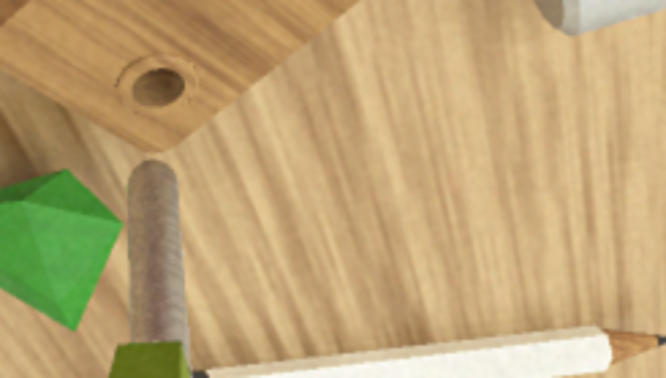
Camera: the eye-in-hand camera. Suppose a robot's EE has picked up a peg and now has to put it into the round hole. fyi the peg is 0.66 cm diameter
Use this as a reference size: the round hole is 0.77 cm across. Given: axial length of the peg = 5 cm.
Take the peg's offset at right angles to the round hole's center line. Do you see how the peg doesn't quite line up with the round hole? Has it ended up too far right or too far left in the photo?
It's ended up too far left.

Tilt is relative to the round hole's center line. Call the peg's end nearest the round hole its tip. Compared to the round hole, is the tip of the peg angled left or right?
Right.

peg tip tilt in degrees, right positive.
5
